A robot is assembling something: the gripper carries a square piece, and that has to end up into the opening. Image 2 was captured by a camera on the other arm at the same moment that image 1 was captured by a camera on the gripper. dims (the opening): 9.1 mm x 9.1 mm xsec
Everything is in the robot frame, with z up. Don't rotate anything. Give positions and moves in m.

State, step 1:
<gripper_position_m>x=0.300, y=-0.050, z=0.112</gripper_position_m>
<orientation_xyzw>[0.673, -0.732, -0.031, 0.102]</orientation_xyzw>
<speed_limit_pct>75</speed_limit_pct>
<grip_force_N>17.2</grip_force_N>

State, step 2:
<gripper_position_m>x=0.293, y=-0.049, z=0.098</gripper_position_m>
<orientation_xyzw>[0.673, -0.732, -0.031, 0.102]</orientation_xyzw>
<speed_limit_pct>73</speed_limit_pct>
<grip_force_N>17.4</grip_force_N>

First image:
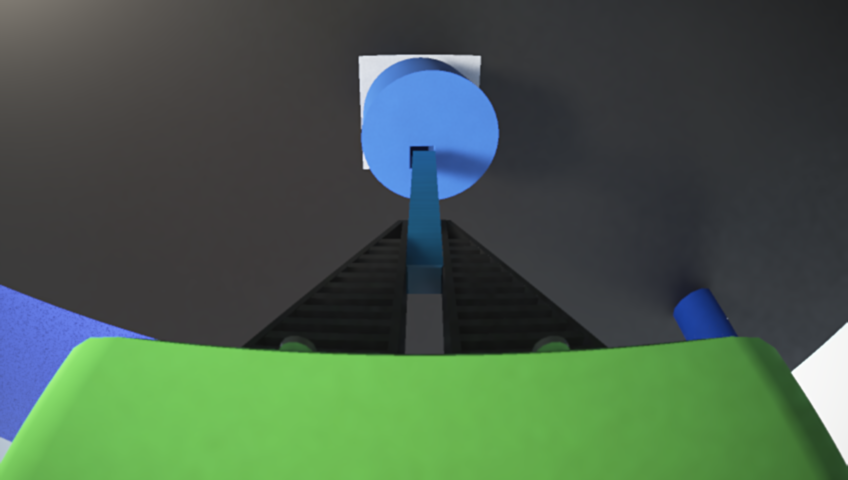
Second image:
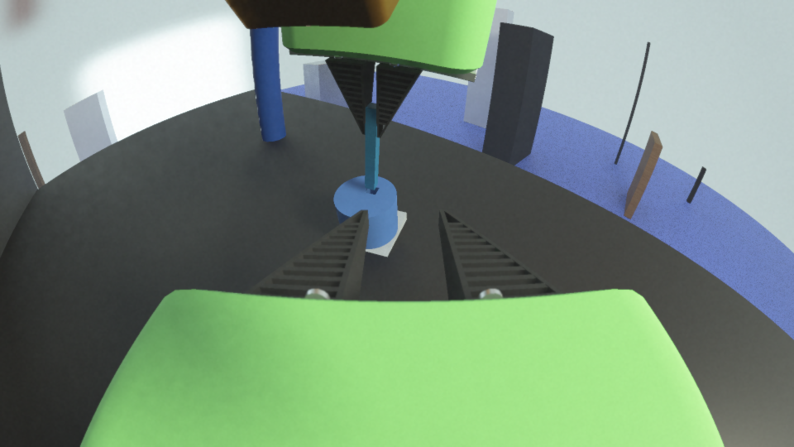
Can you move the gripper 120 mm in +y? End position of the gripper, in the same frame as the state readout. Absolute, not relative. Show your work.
Now at x=0.293, y=-0.049, z=0.098
Move by x=0.000, y=0.120, z=0.000
x: 0.293 + 0.000 = 0.293
y: -0.049 + 0.120 = 0.071
z: 0.098 + 0.000 = 0.098
So: x=0.293, y=0.071, z=0.098

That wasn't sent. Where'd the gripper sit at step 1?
x=0.300, y=-0.050, z=0.112

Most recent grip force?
17.4 N
